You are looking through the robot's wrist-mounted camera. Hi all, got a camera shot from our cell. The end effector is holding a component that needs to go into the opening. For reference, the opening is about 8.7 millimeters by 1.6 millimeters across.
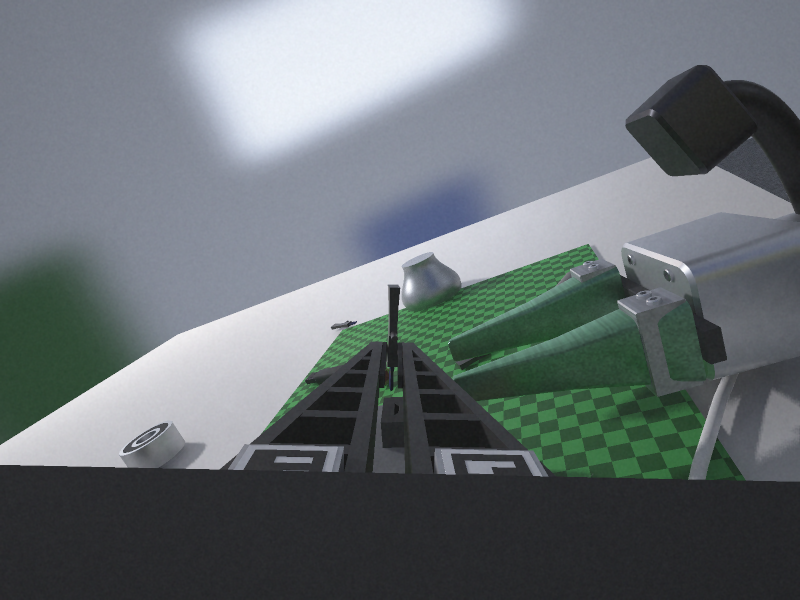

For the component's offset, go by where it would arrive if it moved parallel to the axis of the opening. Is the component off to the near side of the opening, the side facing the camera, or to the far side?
far
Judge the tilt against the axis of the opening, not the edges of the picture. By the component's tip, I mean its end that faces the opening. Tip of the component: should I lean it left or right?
Right.
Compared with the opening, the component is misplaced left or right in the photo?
Left
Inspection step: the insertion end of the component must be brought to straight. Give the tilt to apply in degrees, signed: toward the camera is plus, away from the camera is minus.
-6°
